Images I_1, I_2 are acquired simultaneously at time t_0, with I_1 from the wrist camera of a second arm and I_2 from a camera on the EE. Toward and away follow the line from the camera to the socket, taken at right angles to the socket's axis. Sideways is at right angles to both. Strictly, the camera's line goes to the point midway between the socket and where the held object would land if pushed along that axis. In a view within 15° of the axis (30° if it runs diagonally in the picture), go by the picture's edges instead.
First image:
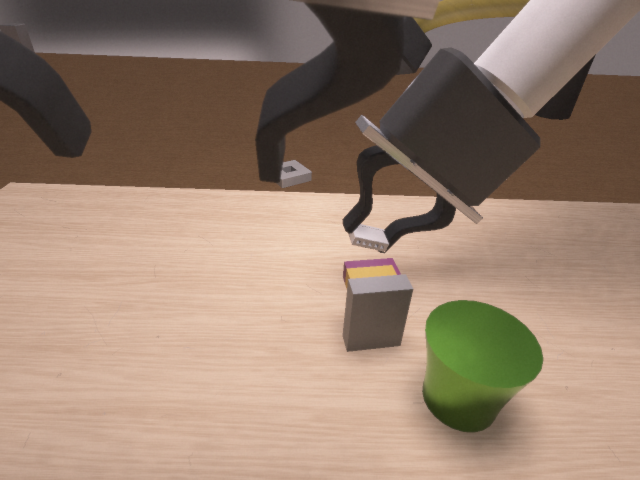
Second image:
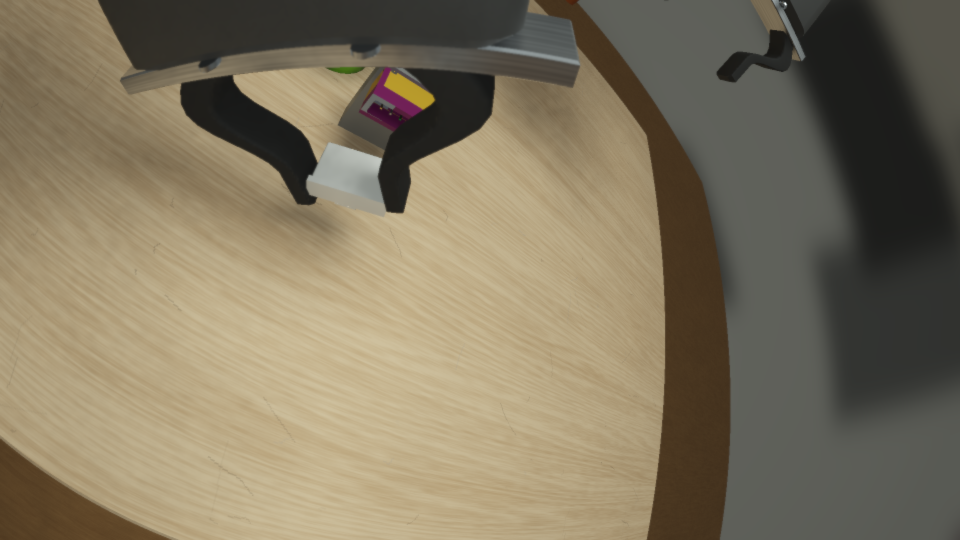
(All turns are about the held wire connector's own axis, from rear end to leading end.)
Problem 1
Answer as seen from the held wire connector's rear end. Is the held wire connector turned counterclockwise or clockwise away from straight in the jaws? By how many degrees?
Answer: Clockwise, 20 degrees

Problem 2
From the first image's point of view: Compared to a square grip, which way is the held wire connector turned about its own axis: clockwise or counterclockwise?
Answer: Counterclockwise

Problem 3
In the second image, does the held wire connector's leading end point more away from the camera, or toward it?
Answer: Away
